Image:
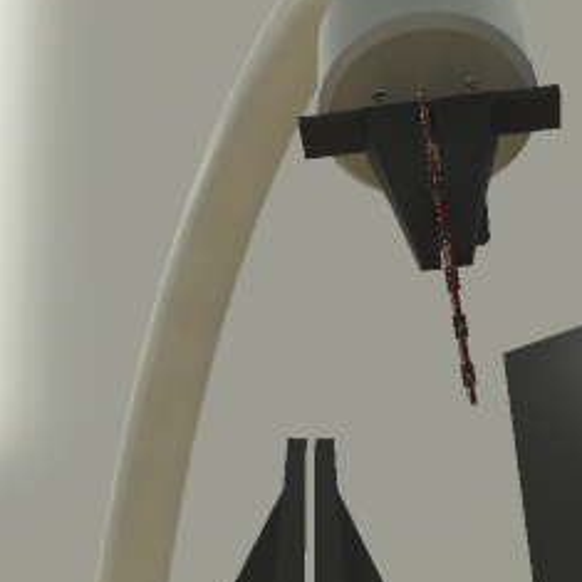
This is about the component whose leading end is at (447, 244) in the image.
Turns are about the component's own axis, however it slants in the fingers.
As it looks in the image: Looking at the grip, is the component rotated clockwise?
no
